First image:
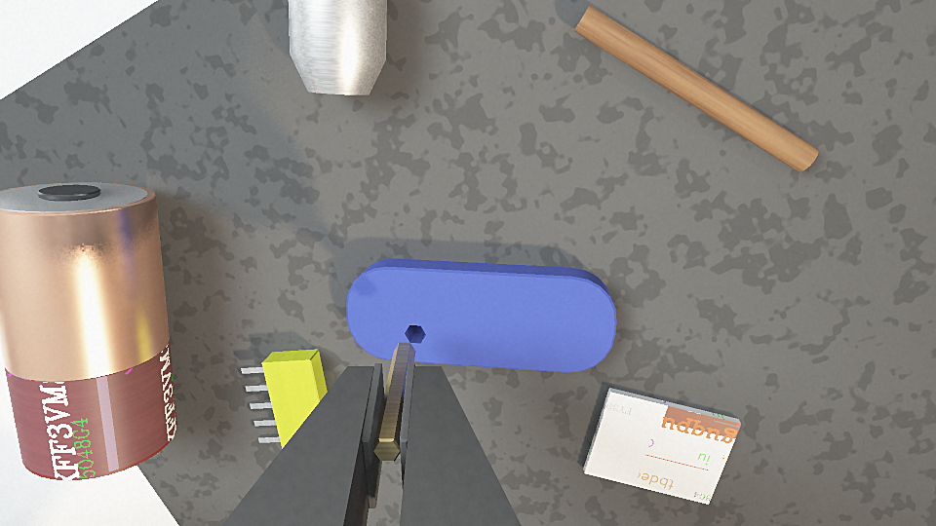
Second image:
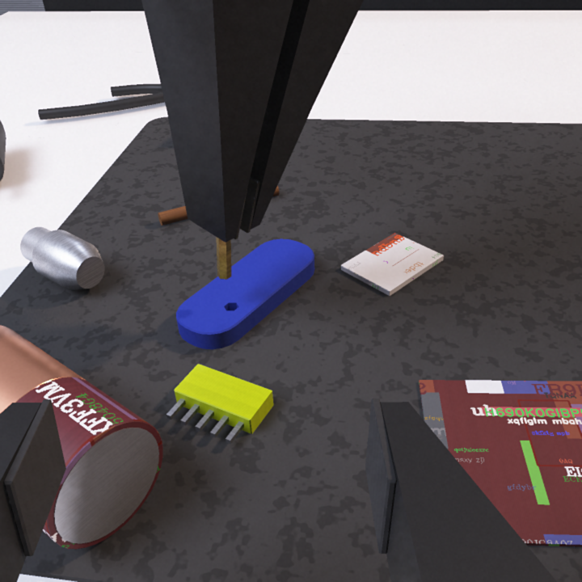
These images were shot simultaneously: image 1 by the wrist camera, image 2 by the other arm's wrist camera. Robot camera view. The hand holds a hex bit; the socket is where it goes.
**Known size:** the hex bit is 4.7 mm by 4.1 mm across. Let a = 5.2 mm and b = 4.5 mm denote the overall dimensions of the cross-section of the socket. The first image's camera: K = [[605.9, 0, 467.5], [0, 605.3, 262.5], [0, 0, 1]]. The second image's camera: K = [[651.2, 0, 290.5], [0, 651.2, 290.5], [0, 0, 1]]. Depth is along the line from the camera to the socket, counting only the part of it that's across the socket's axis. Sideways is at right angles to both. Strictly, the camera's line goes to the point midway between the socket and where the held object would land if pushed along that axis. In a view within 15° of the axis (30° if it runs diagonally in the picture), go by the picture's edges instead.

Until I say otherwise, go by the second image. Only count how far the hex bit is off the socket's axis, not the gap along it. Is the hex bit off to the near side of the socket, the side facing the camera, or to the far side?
far

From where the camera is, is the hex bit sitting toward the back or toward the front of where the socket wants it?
back

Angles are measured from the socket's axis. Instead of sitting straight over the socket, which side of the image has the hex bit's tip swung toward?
Left

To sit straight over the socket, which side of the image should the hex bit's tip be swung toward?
Right

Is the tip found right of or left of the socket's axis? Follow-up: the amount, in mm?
1 mm left

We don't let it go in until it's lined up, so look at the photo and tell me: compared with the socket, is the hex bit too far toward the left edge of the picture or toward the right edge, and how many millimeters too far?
Toward the left edge, 1 mm

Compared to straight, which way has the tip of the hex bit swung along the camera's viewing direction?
Toward the camera
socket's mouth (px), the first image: (415, 334)
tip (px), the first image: (404, 350)
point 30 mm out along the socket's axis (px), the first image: (383, 399)
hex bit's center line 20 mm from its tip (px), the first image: (396, 397)
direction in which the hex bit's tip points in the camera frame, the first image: [-0.02, -0.29, 0.96]
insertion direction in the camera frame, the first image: [0.11, -0.30, 0.95]
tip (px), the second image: (224, 276)
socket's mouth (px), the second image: (231, 306)
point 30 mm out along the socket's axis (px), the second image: (221, 231)
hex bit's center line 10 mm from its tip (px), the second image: (223, 249)
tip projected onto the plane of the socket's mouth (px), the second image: (228, 305)
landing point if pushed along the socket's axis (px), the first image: (415, 328)

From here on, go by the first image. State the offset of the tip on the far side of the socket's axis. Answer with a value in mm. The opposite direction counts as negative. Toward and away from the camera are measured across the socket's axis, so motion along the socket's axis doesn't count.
-1
